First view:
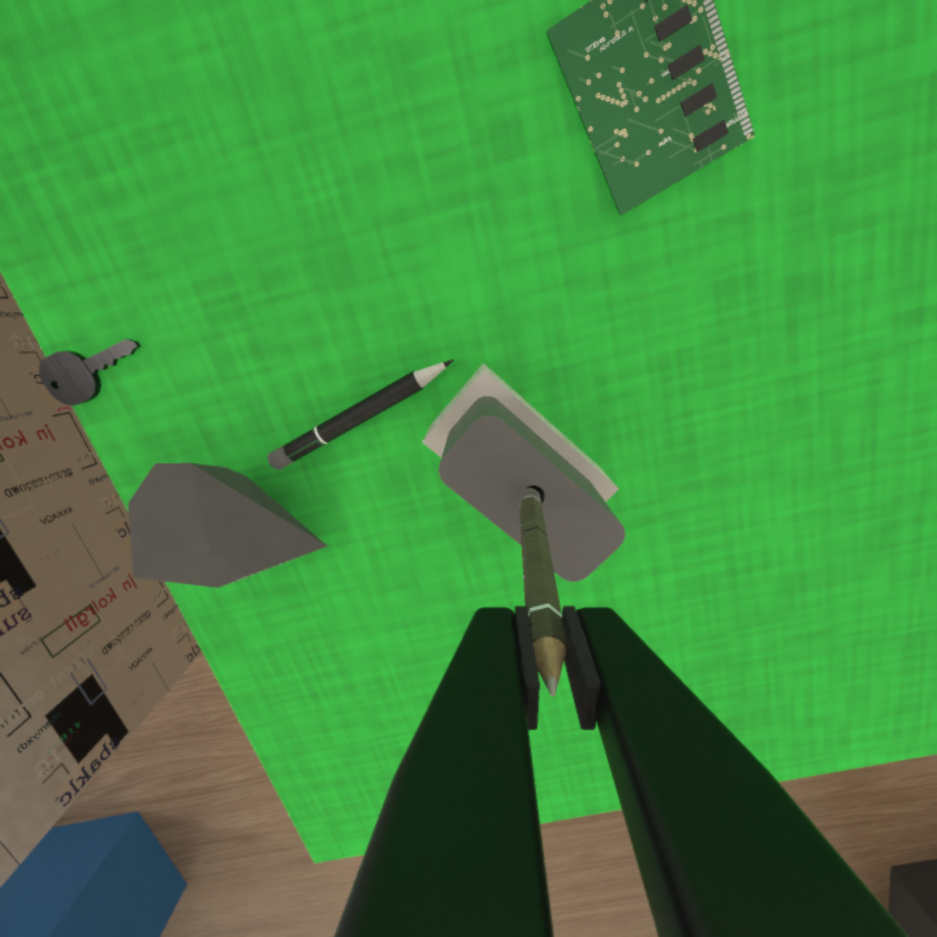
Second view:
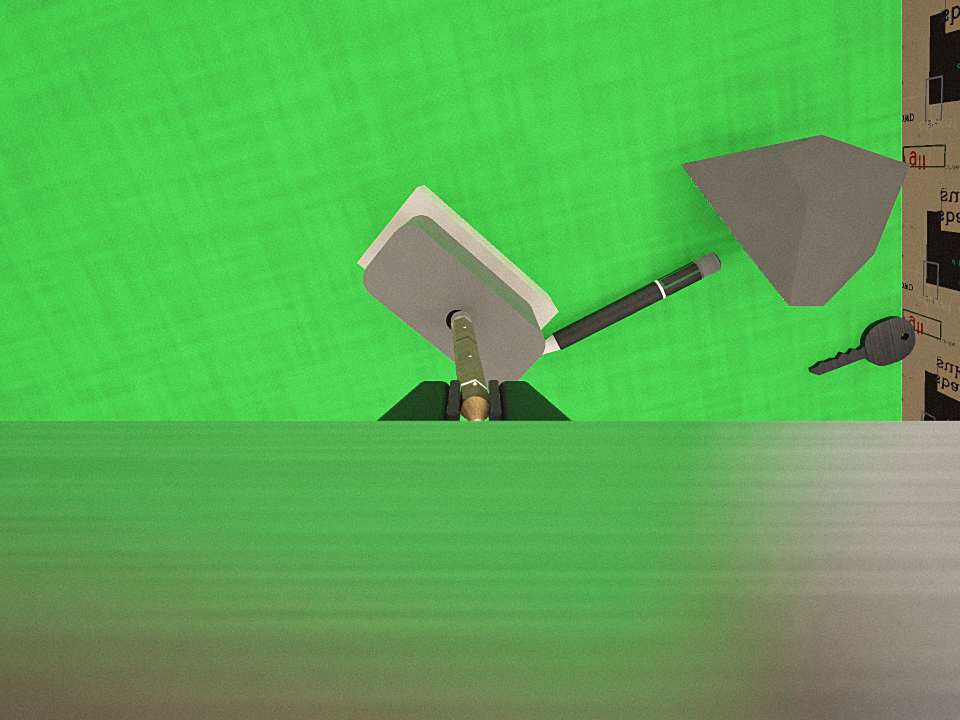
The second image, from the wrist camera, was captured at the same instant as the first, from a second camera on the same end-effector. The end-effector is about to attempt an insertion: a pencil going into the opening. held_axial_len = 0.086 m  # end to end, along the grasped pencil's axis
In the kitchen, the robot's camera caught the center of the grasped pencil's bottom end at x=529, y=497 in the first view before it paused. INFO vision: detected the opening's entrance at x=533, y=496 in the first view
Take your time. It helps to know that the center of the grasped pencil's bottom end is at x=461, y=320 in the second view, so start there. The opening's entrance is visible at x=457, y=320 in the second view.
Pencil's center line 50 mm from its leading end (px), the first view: x=538, y=573
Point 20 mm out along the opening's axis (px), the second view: x=455, y=336

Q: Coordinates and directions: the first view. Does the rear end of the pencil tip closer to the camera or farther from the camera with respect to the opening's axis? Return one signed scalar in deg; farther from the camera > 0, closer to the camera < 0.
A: -1
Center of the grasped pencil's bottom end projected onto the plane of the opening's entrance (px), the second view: x=461, y=320

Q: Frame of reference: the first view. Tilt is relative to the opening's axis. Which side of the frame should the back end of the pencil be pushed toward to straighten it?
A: Right

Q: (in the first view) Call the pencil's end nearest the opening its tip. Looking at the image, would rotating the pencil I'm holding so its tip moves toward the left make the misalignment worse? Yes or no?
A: No

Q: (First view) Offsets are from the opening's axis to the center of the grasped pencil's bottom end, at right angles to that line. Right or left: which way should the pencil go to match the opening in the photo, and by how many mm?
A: Right, 1.4 mm

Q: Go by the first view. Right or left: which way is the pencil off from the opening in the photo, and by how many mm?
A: Left, 1.4 mm
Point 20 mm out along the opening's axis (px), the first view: x=541, y=520
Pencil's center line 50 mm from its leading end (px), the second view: x=468, y=368
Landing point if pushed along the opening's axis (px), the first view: x=529, y=496
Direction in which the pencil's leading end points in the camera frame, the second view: [-0.06, -0.32, 0.94]
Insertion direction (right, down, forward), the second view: [0.00, -0.32, 0.95]
